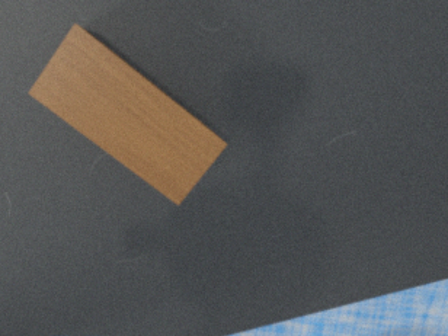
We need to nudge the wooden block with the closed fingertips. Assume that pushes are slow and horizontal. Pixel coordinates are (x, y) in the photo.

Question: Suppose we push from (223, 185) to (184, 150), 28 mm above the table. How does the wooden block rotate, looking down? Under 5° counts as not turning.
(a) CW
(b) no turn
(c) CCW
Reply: b
